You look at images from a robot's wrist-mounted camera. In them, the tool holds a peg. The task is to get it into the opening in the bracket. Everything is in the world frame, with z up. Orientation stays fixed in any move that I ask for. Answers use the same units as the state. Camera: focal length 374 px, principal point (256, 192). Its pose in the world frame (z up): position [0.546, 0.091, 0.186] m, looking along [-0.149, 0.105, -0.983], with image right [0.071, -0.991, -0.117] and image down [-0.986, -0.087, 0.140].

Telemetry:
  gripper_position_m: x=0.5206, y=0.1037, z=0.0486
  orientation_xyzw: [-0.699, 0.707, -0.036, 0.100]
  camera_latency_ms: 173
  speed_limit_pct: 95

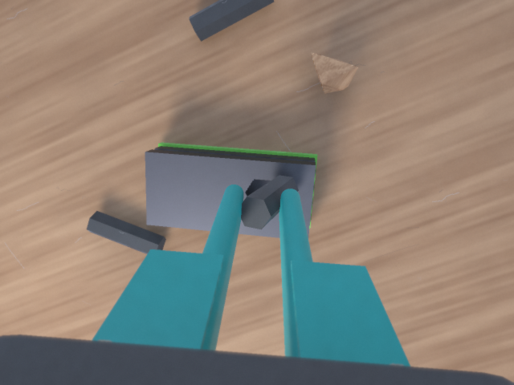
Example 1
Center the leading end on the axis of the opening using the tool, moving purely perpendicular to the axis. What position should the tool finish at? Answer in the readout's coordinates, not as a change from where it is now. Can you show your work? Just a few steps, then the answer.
Now at x=0.5206, y=0.1037, z=0.0486
Move by x=-0.0039, y=0.0104, z=-0.0005
x: 0.5206 - 0.0039 = 0.5167
y: 0.1037 + 0.0104 = 0.1141
z: 0.0486 - 0.0005 = 0.0481
Answer: x=0.5167, y=0.1141, z=0.0481
